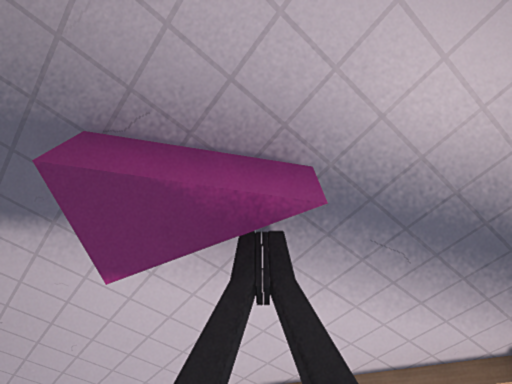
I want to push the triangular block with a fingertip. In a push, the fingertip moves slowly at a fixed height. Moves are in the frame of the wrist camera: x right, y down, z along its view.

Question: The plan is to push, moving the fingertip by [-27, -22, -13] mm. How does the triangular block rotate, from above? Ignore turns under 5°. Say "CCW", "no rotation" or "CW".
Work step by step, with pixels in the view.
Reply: The push goes from [261, 239] to [196, 191].
In the view, it goes mostly left.
The center of mass is at [166, 200]. Projected to the push's height, it's at [170, 192].
The push's line passes above the center of mass.
Pushing left, above the center of mass, turns it counterclockwise.
Answer: CCW
